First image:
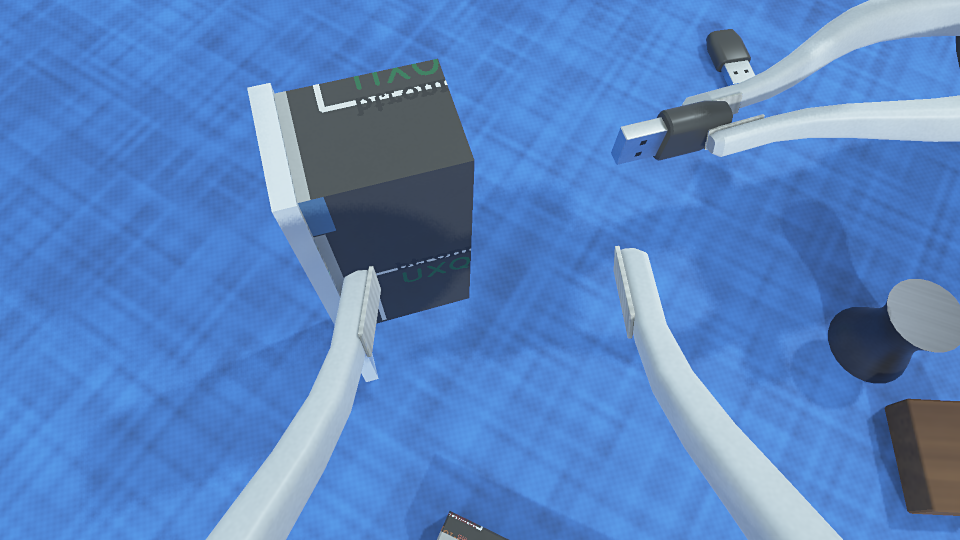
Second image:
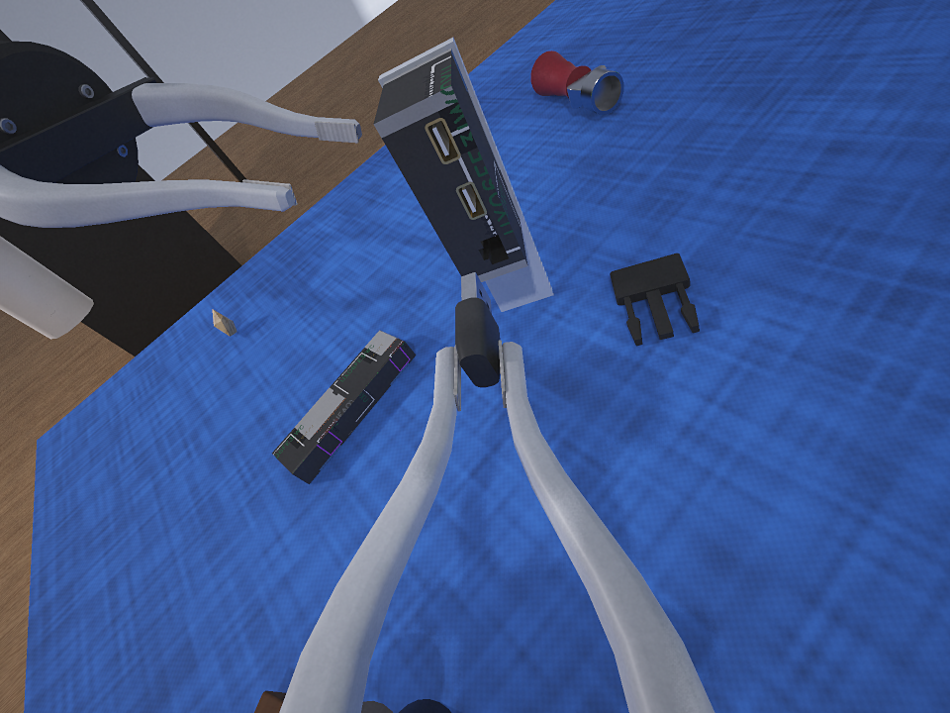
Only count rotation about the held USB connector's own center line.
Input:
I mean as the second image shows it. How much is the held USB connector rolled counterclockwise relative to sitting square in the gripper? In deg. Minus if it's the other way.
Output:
17
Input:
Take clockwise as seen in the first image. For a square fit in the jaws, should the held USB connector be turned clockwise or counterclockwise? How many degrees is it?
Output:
counterclockwise, 17 degrees
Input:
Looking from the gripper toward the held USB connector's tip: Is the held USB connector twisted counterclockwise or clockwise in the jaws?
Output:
counterclockwise
